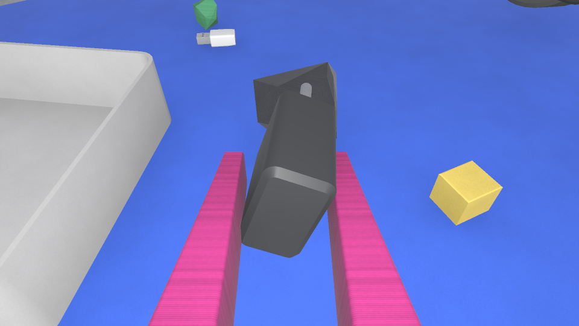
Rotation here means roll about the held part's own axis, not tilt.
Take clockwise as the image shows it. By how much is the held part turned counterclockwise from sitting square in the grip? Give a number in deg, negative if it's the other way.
-19
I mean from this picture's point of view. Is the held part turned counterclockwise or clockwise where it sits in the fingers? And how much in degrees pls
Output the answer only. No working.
clockwise, 19 deg
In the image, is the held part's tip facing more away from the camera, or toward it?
away
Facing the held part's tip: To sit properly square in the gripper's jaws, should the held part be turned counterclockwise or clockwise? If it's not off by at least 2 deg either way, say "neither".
clockwise
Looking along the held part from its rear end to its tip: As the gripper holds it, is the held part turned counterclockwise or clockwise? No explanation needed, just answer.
clockwise
